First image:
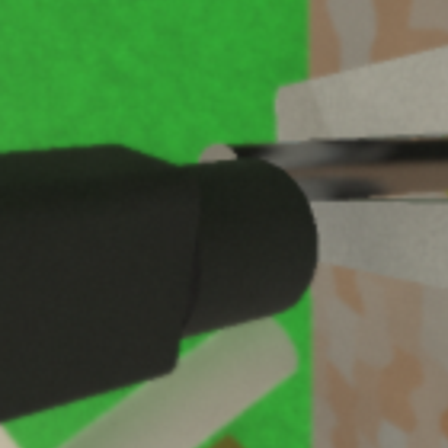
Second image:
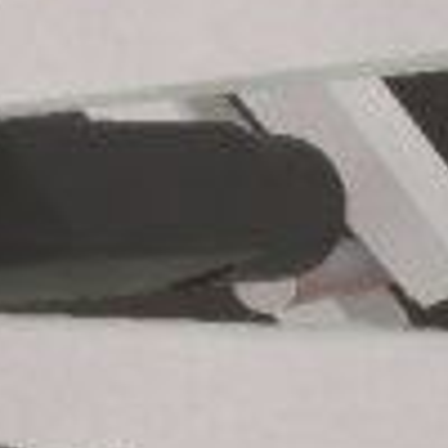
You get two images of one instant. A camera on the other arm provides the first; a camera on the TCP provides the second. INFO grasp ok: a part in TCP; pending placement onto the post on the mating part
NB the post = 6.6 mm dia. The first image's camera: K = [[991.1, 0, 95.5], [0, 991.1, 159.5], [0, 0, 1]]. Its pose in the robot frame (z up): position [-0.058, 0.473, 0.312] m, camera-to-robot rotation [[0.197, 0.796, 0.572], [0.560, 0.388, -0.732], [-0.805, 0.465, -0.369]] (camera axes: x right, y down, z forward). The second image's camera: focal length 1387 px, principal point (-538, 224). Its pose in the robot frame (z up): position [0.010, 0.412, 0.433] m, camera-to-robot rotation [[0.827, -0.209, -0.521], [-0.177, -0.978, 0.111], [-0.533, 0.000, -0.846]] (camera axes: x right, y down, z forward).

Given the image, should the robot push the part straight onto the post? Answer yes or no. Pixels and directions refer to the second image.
No. Tilt the part's tail end 4° down in the image, pivoting on its leading end. Move the part 7.3 mm down in the image and 3.1 mm farther from the camera. Then guide it straight on.
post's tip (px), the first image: (218, 176)
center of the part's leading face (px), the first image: (255, 236)
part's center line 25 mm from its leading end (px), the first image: (47, 274)
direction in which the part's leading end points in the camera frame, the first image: [0.76, -0.07, 0.64]
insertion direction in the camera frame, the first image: [0.80, -0.03, 0.60]
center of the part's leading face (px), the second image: (271, 207)
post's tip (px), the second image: (264, 281)
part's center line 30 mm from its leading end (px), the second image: (81, 214)
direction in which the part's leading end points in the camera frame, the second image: [0.87, -0.03, 0.50]
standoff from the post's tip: 0.7 mm
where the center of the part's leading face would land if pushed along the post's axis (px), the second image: (275, 206)
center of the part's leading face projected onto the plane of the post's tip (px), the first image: (260, 236)
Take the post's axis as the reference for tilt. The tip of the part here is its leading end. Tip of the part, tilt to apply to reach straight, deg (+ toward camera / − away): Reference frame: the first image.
3°
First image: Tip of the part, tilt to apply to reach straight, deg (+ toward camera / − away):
3°
